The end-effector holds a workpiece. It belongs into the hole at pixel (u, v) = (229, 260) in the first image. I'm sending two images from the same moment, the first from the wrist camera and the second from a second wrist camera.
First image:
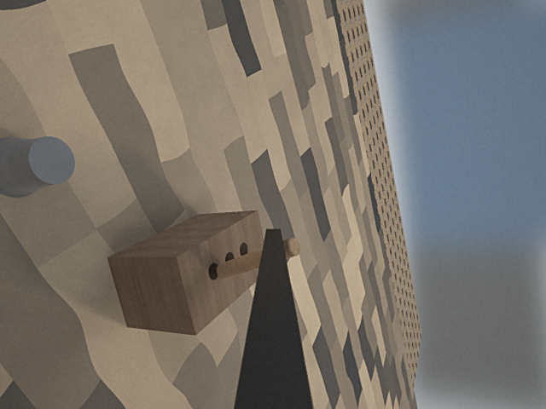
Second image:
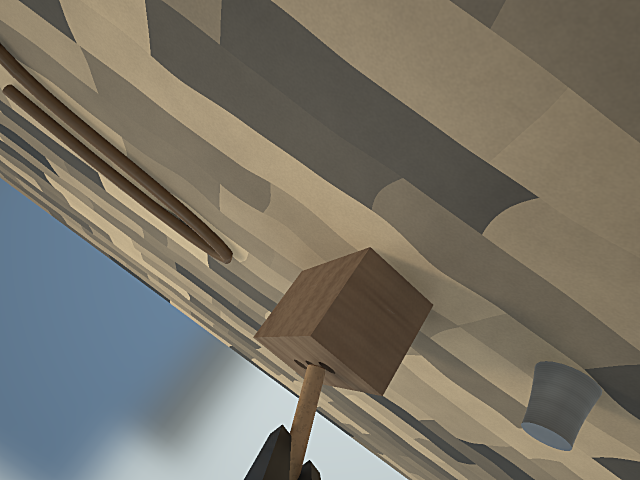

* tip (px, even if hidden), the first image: (222, 271)
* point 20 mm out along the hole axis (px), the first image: (271, 260)
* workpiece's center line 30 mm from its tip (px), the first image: (277, 252)
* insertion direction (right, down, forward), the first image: [-0.88, 0.06, 0.48]
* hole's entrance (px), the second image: (313, 366)
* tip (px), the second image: (317, 366)
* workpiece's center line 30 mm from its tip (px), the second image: (293, 460)
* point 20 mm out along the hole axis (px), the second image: (281, 415)
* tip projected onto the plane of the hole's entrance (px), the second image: (318, 364)
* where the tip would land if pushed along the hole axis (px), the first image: (220, 271)
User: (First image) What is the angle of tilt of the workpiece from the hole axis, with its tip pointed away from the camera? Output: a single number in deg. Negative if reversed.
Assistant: 12
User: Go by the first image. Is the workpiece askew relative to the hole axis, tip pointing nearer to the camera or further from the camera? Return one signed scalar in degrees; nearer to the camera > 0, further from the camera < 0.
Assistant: -12
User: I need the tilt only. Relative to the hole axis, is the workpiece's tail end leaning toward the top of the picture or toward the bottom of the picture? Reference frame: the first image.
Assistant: up
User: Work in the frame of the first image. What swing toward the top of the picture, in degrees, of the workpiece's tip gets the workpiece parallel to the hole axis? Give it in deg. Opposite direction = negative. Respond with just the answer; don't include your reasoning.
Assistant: 14
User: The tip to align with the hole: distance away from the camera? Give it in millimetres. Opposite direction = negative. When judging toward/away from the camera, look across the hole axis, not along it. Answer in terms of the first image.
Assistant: 6.5
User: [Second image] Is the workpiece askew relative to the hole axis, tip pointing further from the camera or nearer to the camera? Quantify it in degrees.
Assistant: nearer, 1°
